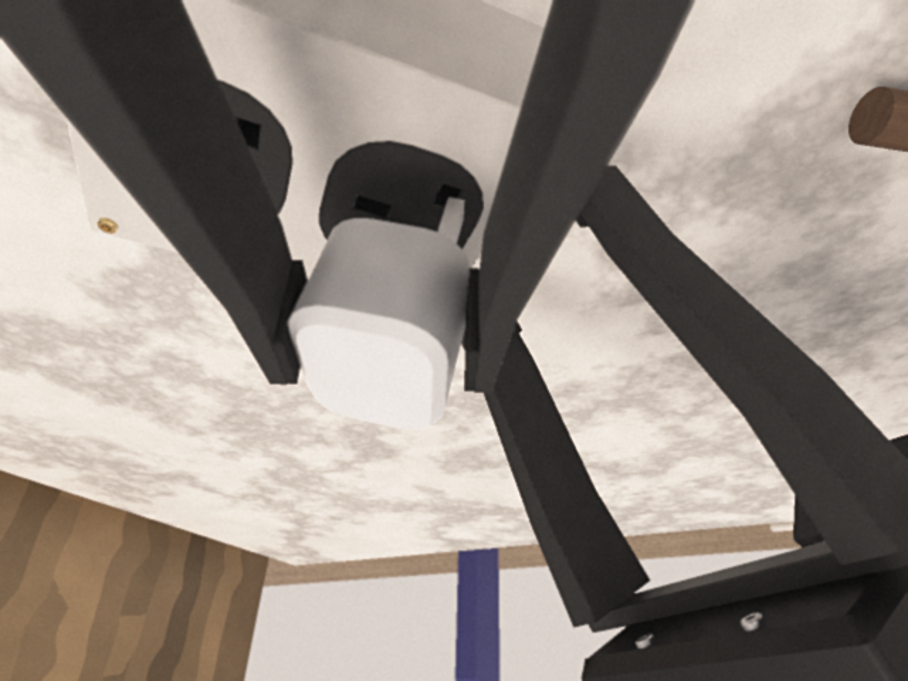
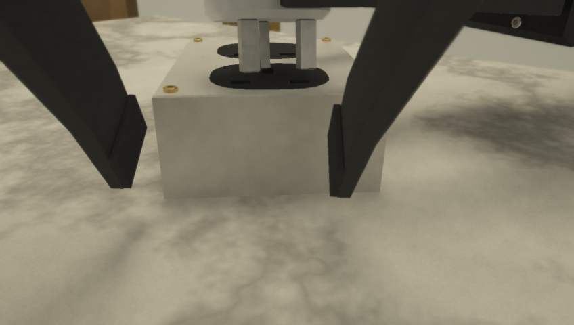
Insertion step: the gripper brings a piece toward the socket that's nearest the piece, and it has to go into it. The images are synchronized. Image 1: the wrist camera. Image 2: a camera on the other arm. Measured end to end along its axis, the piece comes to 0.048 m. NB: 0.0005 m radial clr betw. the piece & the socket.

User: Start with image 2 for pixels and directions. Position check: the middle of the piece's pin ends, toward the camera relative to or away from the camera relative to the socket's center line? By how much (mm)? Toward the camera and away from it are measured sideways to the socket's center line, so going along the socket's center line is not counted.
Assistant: 6.2 mm toward
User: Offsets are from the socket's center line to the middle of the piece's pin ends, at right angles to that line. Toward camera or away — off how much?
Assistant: 6.2 mm toward the camera.
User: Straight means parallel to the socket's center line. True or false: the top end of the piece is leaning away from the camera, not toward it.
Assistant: True
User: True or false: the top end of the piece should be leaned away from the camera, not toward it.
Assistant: False
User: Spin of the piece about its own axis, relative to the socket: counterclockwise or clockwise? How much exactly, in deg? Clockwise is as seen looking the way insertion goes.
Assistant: 19 deg counterclockwise
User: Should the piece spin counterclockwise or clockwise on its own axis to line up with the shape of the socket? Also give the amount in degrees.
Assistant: 19 deg clockwise
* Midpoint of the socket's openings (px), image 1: (399, 215)
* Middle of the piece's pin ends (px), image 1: (419, 232)
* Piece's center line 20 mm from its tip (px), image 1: (400, 287)
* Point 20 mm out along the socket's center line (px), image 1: (392, 273)
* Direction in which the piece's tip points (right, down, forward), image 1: [0.20, -0.79, 0.58]
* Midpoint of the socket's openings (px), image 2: (269, 74)
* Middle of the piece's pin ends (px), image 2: (268, 69)
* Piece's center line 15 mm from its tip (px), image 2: (267, 28)
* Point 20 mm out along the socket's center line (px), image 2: (268, 22)
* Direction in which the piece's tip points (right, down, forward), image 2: [0.02, 0.97, 0.26]
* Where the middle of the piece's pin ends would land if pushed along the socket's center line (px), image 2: (269, 79)
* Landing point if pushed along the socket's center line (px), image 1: (420, 223)
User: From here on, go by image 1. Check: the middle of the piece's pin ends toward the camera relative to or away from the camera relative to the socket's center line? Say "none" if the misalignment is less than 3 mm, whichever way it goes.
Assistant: none
